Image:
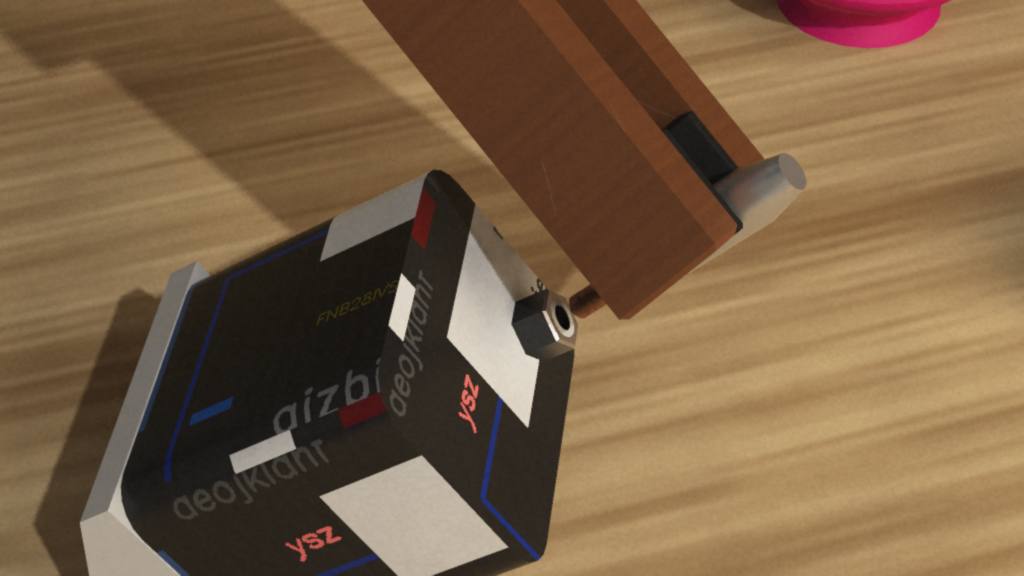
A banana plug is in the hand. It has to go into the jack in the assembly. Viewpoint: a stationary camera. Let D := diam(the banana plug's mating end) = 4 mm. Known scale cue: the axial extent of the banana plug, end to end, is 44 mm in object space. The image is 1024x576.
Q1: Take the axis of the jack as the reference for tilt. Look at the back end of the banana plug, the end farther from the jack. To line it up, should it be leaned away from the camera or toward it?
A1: Away

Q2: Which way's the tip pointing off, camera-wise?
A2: Away from the camera.

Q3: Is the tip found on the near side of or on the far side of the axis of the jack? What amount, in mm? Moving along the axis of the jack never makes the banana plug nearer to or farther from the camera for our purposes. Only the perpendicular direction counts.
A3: 0.2 mm to the near side

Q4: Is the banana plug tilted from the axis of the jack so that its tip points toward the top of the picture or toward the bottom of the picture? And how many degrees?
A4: 8° down

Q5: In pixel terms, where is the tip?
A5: (575, 308)

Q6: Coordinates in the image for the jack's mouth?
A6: (562, 317)

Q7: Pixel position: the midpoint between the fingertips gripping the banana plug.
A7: (708, 253)

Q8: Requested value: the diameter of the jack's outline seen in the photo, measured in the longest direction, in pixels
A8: 27

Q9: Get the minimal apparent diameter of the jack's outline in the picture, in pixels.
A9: 12

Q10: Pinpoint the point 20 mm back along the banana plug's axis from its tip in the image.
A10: (669, 249)

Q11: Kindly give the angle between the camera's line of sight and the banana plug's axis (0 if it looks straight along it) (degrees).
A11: 56

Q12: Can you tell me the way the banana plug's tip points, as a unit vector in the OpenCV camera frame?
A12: [-0.69, 0.45, 0.57]

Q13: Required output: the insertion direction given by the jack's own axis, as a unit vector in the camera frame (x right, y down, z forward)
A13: [-0.82, 0.36, 0.45]

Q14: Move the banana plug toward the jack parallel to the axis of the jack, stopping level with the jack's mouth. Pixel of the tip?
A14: (560, 315)
